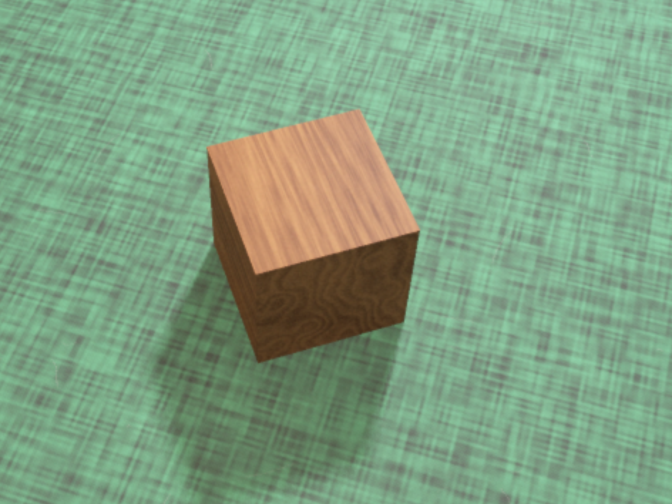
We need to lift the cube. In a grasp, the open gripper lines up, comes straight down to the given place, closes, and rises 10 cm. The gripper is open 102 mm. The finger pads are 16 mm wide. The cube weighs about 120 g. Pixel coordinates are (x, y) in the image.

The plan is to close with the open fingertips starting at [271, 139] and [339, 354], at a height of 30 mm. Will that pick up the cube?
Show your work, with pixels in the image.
Way in: clear.
The fingers overlap it by 30 mm from their tips.
Width at the pads: 60 mm
Once gripped, the pads press on it about 5° from head-on.
Weight: about 120 g
Center of mass: [308, 237], 2 mm horizontally from the middle of where it's gripped
The pads can hold that.
Answer: Yes
